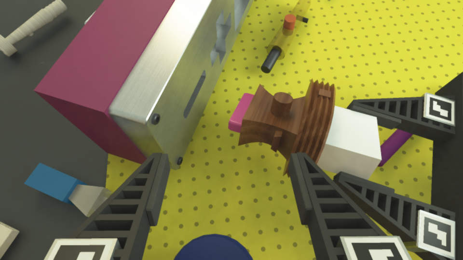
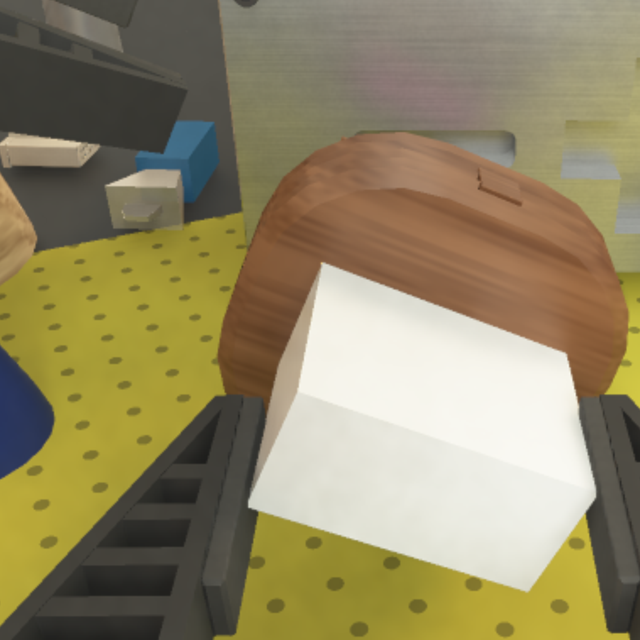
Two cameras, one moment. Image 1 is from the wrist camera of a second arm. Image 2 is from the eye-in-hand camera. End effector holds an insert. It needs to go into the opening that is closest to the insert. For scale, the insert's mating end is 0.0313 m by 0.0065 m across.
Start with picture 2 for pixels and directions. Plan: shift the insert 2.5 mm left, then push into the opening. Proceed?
No. That move goes the wrong way. Twist the insert 23° counterclockwise, as seen from its tail end. Move the insert 2.5 mm right. Then guide it straight in.

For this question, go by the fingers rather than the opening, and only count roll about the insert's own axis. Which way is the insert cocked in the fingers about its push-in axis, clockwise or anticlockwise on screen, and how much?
clockwise, 23°

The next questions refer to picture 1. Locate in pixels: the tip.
(236, 109)

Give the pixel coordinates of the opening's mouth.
(195, 94)

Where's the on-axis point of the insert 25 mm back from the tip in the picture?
(279, 121)

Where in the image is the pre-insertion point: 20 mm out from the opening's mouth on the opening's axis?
(227, 103)

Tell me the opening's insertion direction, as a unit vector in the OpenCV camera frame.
[-0.95, -0.28, 0.16]

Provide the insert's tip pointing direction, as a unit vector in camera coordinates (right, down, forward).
[-0.95, -0.28, 0.16]

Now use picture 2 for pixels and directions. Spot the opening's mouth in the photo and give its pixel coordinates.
(434, 149)

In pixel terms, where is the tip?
(422, 206)

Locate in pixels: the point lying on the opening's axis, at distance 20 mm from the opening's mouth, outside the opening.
(435, 190)

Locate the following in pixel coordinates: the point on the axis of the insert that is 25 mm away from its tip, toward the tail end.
(422, 275)

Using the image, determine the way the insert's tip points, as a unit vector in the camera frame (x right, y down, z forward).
[-0.02, -0.53, 0.85]

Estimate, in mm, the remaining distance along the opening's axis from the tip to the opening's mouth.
26.6 mm

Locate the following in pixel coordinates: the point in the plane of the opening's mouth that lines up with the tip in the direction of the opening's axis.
(422, 149)

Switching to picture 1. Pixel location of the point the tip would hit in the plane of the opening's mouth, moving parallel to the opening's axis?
(193, 97)
